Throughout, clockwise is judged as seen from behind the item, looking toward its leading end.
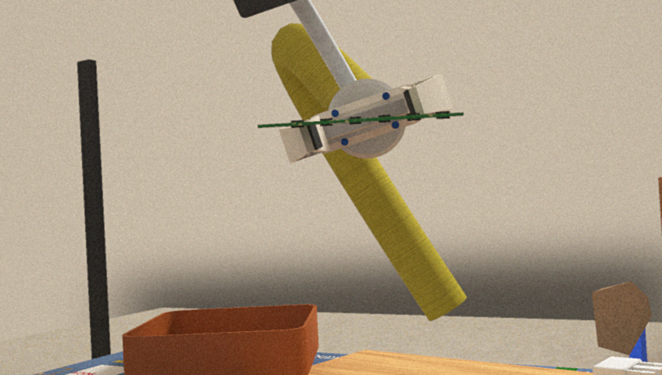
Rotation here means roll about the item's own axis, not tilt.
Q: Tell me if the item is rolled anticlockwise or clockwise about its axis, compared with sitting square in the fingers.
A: anticlockwise
